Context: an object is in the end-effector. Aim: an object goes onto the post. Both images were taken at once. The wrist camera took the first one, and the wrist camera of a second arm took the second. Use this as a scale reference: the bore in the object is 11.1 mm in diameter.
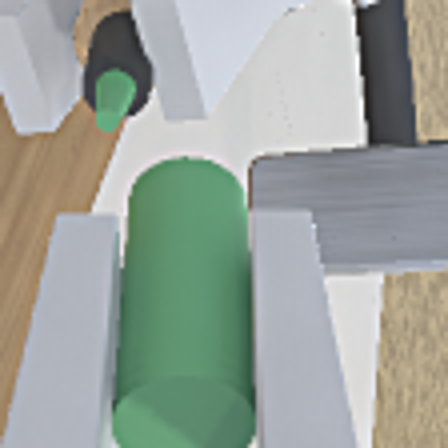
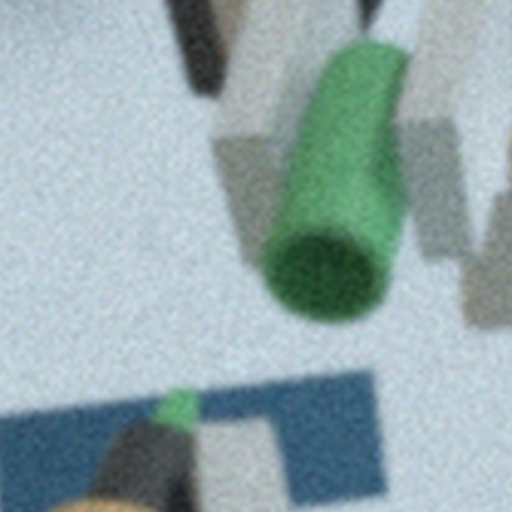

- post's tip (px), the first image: (107, 120)
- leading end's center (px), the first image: (187, 203)
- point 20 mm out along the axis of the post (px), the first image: (87, 198)
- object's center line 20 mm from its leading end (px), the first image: (185, 319)
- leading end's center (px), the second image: (323, 277)
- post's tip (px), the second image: (182, 398)
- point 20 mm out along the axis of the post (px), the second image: (222, 288)
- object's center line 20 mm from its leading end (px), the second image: (354, 165)
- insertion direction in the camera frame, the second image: [-0.22, 0.60, -0.77]
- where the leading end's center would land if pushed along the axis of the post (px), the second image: (295, 379)
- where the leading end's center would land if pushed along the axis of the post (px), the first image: (196, 131)
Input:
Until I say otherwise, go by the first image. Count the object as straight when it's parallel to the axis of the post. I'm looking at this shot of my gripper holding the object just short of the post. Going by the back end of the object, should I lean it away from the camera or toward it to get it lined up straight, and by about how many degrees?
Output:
Toward the camera, 6°
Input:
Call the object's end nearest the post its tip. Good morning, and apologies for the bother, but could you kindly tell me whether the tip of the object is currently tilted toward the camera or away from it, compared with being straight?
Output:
Toward
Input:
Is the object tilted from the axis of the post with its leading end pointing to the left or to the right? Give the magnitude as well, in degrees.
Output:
4° left
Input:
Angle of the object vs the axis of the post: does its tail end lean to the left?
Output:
no
